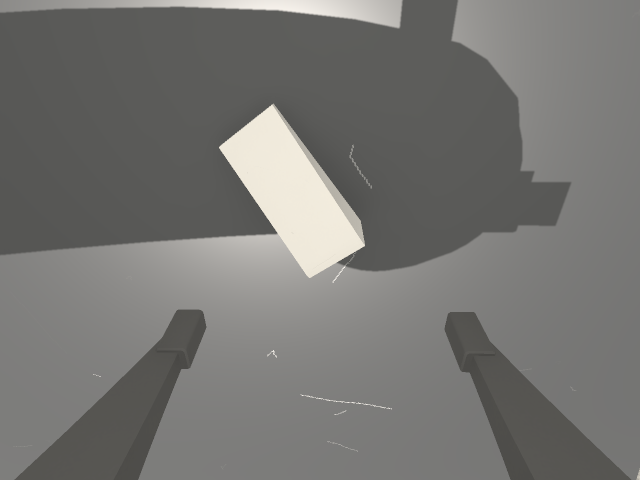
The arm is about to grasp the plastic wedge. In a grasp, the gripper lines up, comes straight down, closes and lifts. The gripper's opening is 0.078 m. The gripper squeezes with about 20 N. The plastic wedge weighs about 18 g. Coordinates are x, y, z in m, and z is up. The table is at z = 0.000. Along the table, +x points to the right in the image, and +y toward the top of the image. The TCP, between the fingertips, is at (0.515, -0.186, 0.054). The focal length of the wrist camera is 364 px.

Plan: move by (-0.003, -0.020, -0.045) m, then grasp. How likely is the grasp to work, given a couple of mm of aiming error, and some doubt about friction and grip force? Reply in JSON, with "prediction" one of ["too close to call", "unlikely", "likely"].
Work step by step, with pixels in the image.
Open fingertips: (234, 283) and (404, 285)
Their height above the table: 0.009 m
Way in: clear.
Between the pads: nothing. They close 0.010 m to the side of it.
Answer: {"prediction": "unlikely"}

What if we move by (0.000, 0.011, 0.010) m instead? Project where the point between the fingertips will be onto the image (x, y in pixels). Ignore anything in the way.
(325, 315)

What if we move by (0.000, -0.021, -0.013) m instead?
(324, 339)

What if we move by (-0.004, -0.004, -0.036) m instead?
(315, 266)
